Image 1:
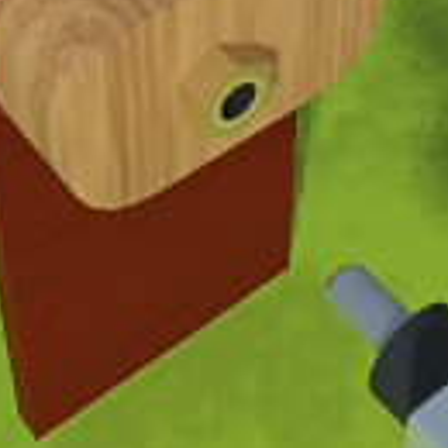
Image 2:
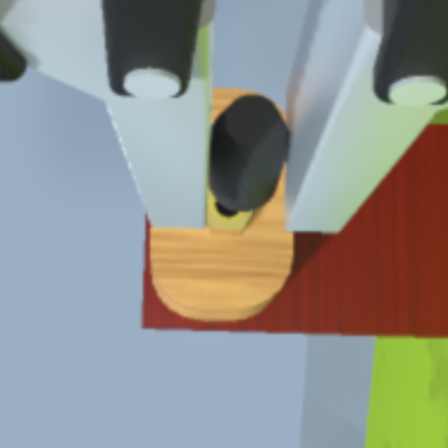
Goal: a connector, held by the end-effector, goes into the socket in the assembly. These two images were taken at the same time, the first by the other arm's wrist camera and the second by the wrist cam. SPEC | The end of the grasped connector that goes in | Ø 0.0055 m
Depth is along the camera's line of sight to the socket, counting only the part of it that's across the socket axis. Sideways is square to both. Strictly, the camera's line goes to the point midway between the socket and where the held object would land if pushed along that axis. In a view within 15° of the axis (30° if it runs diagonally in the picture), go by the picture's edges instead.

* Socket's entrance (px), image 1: [238, 101]
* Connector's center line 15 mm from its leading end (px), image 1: [438, 376]
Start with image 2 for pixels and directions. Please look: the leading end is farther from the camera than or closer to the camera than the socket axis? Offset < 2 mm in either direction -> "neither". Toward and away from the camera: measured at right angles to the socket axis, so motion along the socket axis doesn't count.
Closer
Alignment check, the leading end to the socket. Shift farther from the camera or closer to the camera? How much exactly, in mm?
Farther, 7 mm
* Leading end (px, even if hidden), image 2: [239, 198]
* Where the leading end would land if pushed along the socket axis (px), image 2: [228, 235]
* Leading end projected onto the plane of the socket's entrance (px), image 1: [192, 129]
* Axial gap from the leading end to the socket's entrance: 26 mm
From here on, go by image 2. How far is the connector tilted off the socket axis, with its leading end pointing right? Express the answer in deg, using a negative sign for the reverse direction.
2.4
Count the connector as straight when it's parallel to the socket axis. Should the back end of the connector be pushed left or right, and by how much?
Right, 2.4°
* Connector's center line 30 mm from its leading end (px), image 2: [250, 133]
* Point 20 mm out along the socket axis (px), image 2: [236, 173]
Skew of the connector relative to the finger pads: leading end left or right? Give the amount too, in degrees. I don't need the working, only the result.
0.0°
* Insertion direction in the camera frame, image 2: [-0.05, 0.17, 0.98]
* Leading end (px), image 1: [339, 279]
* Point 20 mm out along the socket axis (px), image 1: [347, 207]
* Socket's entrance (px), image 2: [228, 204]
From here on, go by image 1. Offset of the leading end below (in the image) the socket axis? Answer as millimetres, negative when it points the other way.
6
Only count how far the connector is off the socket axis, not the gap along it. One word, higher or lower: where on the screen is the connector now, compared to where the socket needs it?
lower
